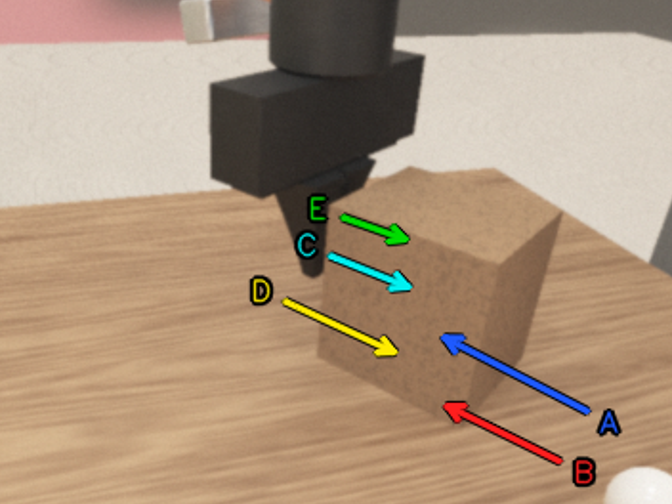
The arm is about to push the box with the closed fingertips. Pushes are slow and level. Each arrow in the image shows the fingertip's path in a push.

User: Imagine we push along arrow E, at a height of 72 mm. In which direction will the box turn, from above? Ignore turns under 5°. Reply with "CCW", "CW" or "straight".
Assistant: straight
